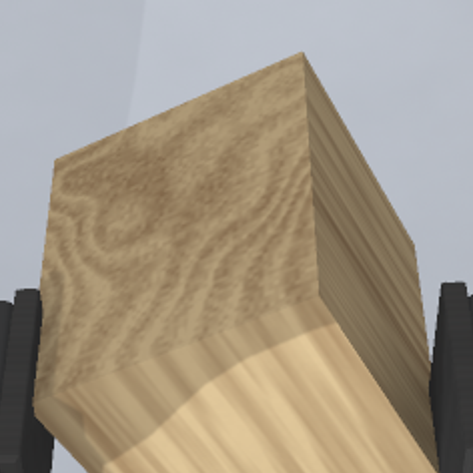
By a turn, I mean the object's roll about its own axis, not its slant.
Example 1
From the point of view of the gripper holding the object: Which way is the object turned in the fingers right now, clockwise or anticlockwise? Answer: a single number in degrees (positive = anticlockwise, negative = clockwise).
27
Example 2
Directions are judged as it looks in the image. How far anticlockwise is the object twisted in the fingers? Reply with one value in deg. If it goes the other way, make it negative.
27
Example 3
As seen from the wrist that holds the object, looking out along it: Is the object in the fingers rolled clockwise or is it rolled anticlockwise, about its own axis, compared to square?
anticlockwise
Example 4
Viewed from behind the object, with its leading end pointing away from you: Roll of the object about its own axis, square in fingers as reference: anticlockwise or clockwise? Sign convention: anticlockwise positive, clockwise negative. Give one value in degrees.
27
